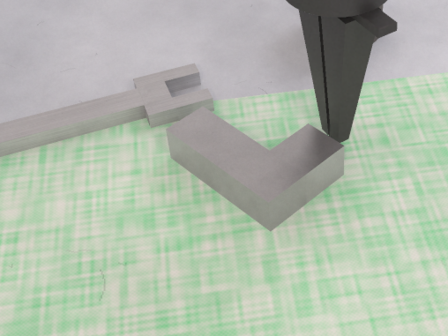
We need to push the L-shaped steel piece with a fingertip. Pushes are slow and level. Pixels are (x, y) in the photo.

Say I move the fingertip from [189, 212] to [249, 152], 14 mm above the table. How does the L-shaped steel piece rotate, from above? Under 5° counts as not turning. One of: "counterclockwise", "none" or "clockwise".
clockwise
